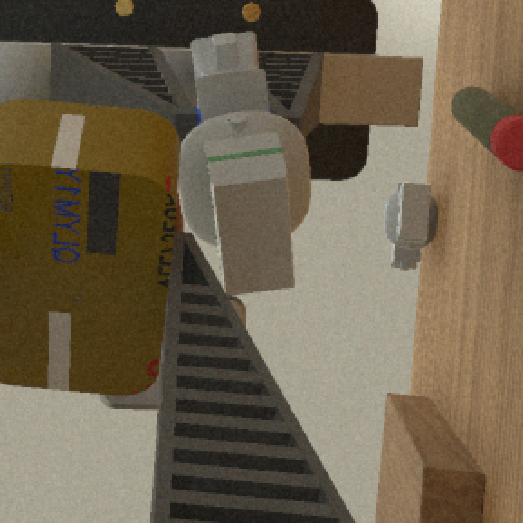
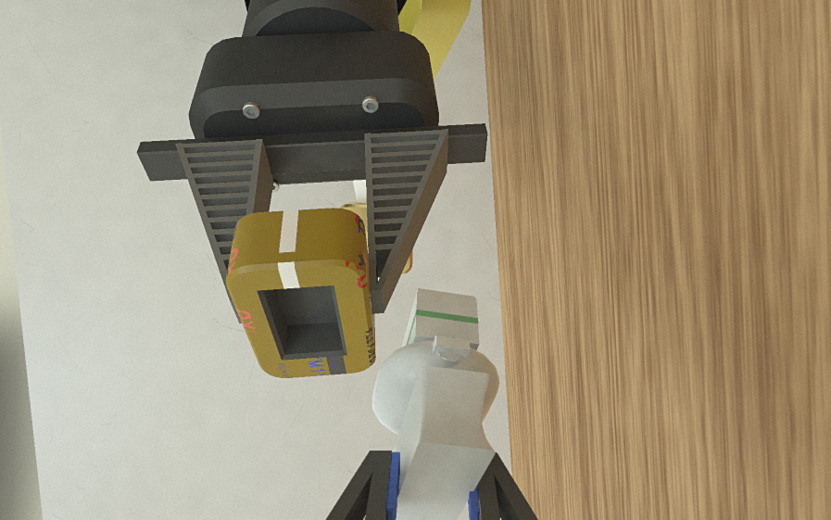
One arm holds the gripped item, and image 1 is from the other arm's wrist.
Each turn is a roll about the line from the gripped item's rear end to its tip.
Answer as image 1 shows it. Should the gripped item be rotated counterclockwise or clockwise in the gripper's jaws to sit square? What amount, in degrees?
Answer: 11.4 deg clockwise

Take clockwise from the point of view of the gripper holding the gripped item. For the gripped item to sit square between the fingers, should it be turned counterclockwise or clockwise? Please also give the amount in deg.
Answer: 11.4 deg counterclockwise
